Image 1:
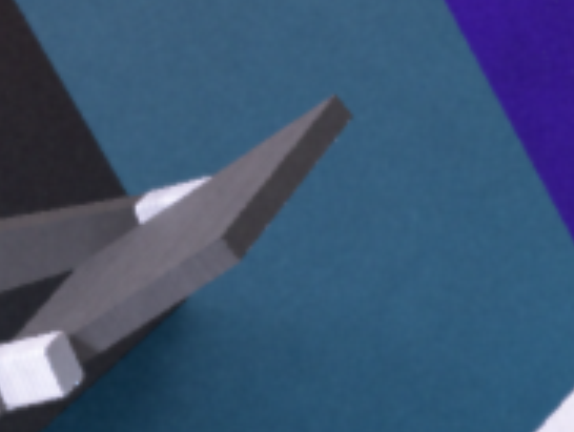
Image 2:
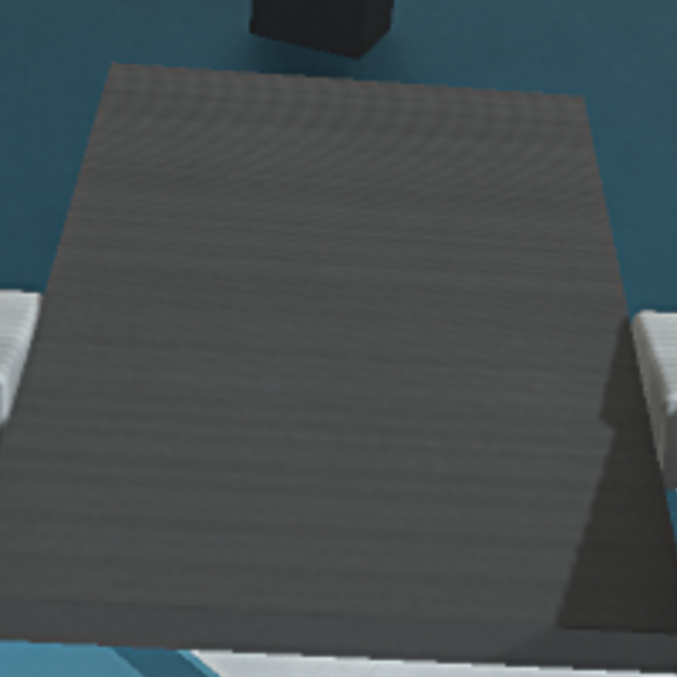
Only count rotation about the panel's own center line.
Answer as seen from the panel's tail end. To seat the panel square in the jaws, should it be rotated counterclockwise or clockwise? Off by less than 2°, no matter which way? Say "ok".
Counterclockwise

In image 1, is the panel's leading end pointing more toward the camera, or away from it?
Toward

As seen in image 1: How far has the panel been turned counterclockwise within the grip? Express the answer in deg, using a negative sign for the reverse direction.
+3
